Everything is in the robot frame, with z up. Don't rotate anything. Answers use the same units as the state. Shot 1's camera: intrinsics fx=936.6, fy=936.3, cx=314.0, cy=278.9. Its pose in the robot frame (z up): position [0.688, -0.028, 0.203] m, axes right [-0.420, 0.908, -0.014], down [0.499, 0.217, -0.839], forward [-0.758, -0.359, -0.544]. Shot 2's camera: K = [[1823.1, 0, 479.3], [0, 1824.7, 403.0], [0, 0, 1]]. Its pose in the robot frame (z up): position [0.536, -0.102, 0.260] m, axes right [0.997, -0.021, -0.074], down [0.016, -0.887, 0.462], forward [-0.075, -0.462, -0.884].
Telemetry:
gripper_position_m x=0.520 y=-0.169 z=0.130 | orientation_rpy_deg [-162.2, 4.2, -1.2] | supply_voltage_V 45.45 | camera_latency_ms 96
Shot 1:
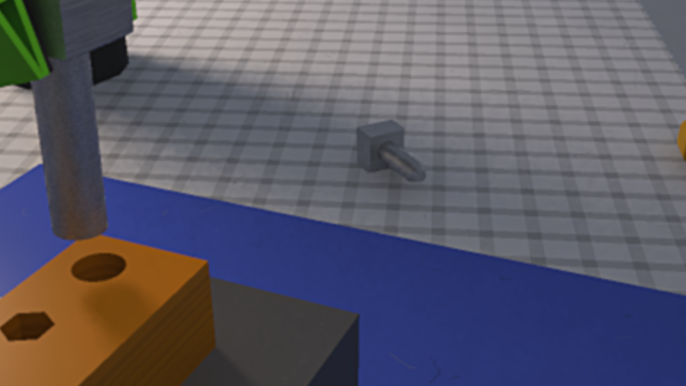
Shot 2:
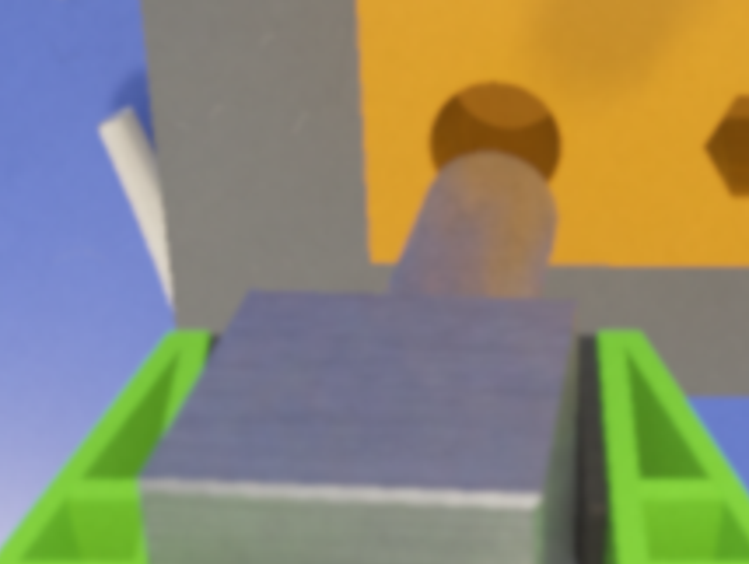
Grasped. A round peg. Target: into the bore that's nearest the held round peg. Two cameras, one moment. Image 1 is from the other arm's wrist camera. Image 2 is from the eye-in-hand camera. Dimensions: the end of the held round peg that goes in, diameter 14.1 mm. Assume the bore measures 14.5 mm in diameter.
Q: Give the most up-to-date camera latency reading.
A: 96 ms

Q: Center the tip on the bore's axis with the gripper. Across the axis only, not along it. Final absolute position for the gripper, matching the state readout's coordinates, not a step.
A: x=0.520 y=-0.165 z=0.130
